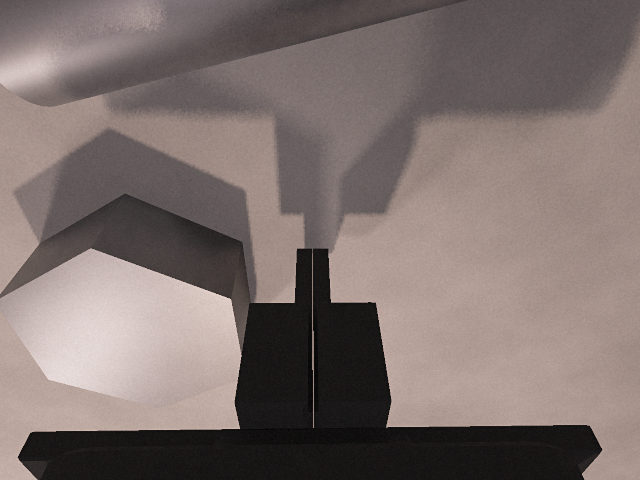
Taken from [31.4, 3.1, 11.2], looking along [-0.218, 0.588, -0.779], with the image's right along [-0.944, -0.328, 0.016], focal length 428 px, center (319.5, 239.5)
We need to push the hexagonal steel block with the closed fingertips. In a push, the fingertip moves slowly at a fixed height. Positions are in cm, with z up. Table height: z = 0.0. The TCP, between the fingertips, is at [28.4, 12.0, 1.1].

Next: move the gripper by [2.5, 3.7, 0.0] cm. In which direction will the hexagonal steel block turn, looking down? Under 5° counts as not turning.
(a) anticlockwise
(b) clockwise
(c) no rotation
b

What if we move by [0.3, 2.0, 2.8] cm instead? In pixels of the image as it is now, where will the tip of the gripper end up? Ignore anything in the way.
[283, 380]
